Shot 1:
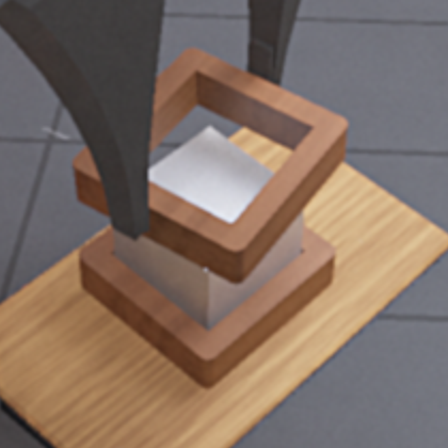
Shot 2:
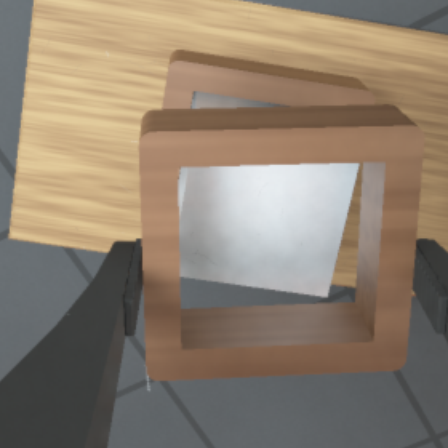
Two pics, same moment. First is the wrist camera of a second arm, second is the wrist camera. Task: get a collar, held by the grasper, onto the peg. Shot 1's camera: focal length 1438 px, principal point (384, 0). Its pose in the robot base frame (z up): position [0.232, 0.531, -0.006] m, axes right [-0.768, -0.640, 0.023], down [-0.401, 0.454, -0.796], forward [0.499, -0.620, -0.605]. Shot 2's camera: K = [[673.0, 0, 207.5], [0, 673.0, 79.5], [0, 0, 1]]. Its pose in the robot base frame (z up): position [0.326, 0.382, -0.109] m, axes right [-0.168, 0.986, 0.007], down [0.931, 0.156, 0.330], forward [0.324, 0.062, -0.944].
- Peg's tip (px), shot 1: (209, 195)
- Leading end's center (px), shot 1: (213, 177)
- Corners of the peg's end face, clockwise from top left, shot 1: (111, 196), (209, 126), (305, 195), (208, 272)
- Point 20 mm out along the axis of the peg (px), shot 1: (210, 121)
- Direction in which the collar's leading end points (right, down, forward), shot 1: [-0.06, 0.74, 0.67]
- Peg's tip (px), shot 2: (264, 213)
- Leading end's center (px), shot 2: (269, 225)
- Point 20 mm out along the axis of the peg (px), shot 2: (280, 283)
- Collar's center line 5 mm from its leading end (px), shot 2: (275, 241)
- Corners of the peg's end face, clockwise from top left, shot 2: (196, 123), (362, 149), (327, 297), (170, 275)
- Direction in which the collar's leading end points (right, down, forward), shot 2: [-0.06, -0.26, 0.96]
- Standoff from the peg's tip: 6.0 mm
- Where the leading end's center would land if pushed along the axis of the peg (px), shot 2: (265, 207)
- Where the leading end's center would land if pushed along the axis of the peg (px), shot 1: (213, 198)

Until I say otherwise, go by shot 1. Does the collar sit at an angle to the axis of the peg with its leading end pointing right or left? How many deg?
1.5 degrees right

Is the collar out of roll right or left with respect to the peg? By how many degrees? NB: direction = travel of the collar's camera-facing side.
9.9 degrees right

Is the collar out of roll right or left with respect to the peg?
Right

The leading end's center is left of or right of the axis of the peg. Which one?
Right

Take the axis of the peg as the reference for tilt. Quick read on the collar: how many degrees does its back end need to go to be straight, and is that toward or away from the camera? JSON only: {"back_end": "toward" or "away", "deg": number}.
{"back_end": "away", "deg": 1.5}

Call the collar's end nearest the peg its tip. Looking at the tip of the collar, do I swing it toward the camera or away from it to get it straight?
Toward

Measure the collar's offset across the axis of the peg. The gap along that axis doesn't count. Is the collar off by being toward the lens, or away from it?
Toward the lens, 0.7 mm.

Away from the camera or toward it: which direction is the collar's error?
Toward the camera.
